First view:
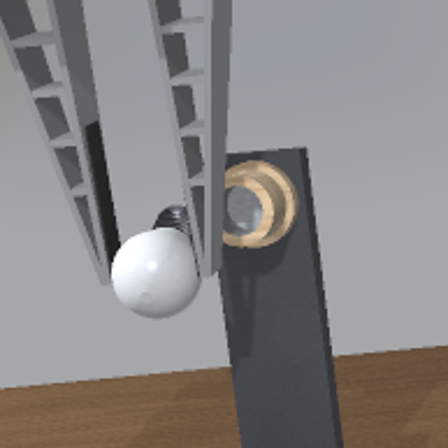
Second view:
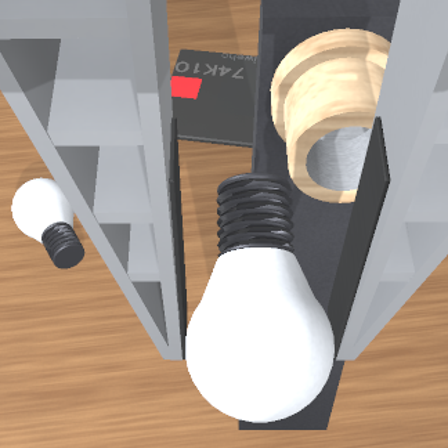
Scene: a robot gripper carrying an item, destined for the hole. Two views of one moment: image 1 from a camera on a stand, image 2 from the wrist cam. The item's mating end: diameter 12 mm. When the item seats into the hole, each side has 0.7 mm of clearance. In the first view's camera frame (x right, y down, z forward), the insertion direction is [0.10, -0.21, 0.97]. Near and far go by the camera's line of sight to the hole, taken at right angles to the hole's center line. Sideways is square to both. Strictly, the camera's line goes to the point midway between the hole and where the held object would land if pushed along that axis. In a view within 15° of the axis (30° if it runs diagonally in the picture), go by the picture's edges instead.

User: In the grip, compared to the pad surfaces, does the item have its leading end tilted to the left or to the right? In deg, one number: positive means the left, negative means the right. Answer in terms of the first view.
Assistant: 1.1
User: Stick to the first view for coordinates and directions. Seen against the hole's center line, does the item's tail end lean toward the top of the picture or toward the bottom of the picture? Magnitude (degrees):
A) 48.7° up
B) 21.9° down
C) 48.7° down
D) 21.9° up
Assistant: B
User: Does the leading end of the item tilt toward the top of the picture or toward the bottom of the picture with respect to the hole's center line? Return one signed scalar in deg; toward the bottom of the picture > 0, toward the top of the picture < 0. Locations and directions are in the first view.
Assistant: -21.9
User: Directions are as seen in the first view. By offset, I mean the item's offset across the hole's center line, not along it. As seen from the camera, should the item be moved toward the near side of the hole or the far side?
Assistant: near
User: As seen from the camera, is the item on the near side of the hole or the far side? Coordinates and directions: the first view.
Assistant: far
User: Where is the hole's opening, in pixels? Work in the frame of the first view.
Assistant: [238, 211]
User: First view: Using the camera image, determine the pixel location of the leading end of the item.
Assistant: [179, 223]
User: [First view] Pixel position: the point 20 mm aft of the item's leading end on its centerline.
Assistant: [162, 263]
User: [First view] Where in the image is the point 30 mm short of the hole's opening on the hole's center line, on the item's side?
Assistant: [203, 225]
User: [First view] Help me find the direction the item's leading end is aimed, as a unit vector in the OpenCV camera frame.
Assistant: [0.04, -0.57, 0.82]
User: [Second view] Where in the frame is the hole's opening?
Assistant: [348, 160]
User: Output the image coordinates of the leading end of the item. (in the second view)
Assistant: [253, 186]
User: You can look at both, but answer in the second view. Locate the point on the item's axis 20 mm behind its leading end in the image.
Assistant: [257, 310]
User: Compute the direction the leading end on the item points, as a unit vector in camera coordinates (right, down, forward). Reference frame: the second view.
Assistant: [-0.01, -0.98, 0.22]
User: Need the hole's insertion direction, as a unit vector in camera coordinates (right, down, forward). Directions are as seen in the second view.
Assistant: [0.01, -0.82, 0.57]
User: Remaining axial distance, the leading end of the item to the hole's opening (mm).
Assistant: 4.1 mm
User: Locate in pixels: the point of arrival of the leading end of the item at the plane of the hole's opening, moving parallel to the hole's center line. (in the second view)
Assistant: [253, 168]
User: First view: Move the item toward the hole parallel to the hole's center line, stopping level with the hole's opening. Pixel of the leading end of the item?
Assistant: [184, 221]
